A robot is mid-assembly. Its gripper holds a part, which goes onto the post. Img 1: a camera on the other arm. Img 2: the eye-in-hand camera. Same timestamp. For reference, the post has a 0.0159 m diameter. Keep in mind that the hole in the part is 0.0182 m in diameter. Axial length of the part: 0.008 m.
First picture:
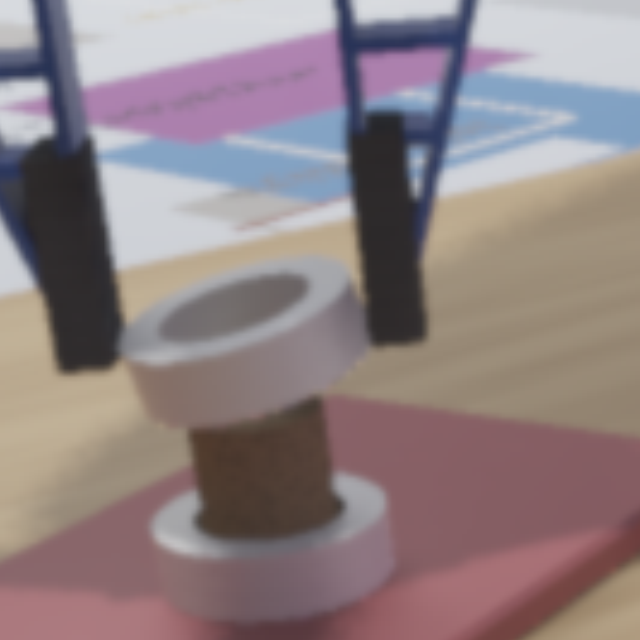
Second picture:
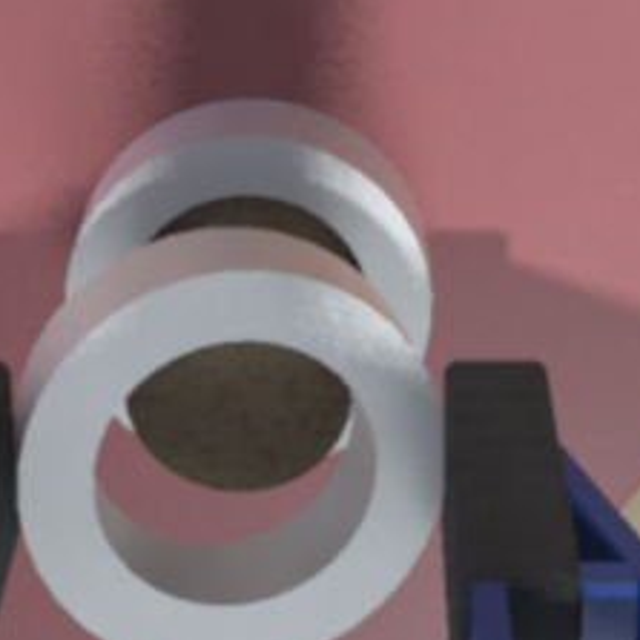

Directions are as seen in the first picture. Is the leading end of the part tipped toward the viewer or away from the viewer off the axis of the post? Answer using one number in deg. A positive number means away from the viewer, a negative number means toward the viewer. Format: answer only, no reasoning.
2.6
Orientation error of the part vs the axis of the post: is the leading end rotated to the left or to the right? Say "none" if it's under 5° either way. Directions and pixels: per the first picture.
Right
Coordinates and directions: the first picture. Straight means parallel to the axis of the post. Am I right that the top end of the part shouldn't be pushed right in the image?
No
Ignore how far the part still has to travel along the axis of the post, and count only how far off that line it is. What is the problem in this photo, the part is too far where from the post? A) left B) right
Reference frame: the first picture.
B
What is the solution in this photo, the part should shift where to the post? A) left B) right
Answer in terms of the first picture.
A
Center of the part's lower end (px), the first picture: (258, 373)
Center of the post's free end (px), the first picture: (254, 407)
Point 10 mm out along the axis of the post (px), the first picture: (242, 323)
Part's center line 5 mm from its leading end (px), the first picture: (243, 333)
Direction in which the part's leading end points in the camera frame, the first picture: [0.24, 0.82, 0.52]
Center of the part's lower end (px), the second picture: (219, 420)
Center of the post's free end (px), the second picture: (238, 390)
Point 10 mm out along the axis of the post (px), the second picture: (229, 464)
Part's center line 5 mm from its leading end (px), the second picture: (229, 452)
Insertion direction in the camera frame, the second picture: [0.00, -0.28, 0.96]
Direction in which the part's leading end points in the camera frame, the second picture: [-0.20, -0.22, 0.96]
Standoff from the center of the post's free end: 0.0040 m
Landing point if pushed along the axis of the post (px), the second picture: (223, 391)
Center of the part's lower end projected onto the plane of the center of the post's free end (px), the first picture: (263, 406)
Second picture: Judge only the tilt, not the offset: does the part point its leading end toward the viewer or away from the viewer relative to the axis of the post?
Away
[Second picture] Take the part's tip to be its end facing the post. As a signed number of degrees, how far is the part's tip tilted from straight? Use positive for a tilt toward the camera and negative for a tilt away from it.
-5.2°
